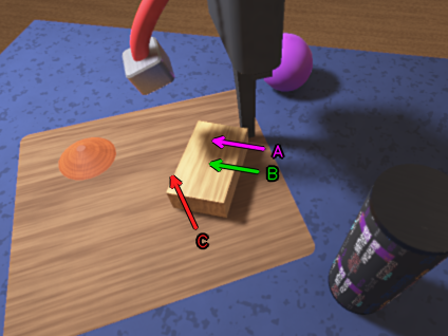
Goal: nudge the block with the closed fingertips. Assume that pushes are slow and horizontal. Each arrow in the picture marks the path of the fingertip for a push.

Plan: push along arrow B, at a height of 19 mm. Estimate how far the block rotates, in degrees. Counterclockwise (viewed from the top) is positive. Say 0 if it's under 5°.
0

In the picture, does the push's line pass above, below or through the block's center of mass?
Through it

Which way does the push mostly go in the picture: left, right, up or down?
left
